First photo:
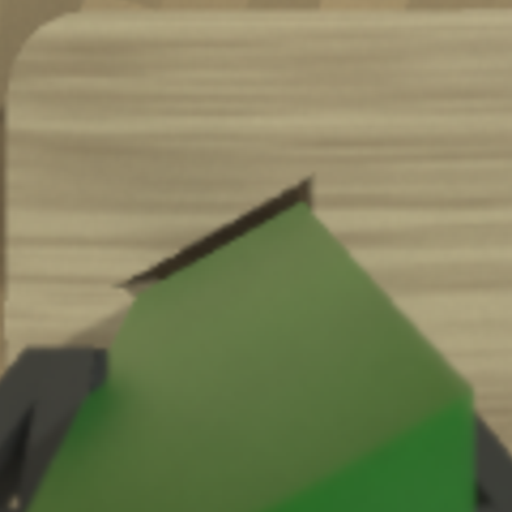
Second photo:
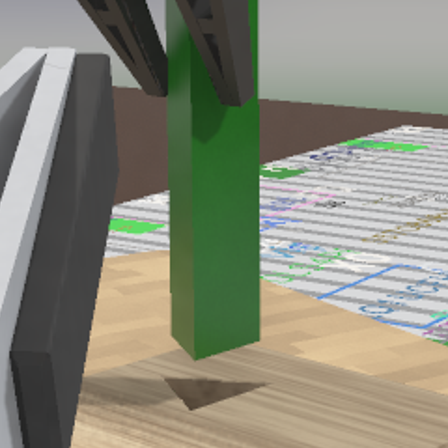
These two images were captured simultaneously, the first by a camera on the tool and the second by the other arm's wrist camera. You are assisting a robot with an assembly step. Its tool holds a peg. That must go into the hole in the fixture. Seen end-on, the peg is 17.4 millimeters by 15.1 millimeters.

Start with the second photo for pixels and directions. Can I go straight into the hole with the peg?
Yes. It's lined up and straight, so slide it straight in.
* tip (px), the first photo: (247, 295)
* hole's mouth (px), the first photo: (245, 288)
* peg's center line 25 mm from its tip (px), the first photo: (252, 334)
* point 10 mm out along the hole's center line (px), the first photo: (247, 300)
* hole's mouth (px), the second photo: (208, 389)
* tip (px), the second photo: (208, 345)
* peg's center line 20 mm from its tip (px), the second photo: (207, 240)
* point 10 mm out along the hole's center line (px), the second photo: (207, 337)
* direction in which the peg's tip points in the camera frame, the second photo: [0.01, 0.98, 0.19]
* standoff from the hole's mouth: 8 mm
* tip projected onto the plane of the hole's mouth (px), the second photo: (209, 389)
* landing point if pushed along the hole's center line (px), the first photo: (245, 285)
